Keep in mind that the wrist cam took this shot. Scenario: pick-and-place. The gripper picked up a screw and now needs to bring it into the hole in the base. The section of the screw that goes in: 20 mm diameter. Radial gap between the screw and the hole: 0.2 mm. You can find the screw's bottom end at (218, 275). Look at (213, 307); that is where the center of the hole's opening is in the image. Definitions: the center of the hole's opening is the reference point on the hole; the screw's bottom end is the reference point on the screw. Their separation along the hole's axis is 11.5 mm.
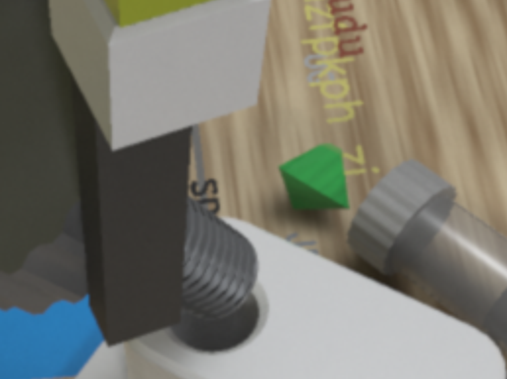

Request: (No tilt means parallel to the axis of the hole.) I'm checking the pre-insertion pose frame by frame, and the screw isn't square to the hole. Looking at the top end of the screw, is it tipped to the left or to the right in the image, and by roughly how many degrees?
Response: To the left, about 29°
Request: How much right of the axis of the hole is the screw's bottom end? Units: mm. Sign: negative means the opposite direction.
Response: +1
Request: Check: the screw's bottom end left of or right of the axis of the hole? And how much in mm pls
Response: right, 1 mm
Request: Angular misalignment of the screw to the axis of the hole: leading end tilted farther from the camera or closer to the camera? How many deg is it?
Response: farther, 16°
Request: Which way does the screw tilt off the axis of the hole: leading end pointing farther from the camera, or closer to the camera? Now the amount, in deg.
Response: farther, 16°
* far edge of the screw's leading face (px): (213, 235)
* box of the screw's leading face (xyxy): [181, 233, 257, 317]
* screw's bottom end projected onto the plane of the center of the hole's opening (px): (217, 306)
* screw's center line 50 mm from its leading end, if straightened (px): (221, 94)
